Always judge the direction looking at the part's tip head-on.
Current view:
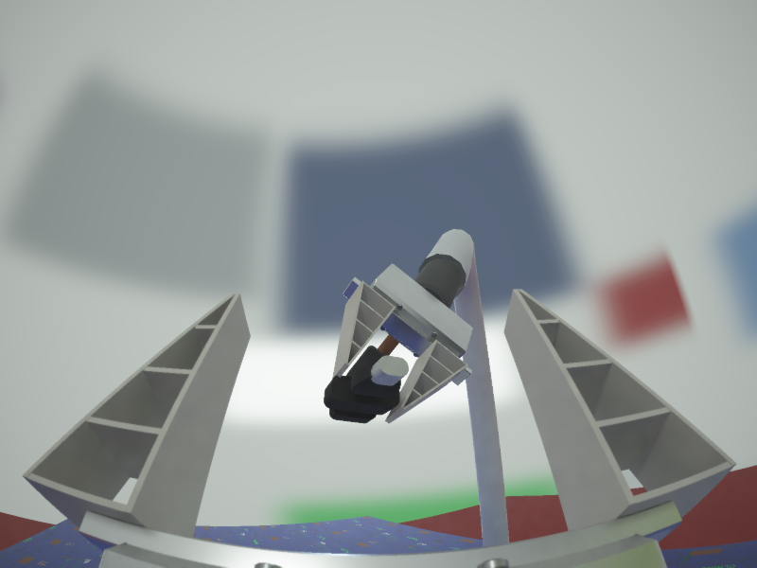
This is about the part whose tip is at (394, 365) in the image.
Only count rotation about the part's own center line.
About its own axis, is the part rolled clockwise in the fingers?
no
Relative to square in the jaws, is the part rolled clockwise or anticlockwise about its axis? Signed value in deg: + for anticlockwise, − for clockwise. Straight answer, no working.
+31.9
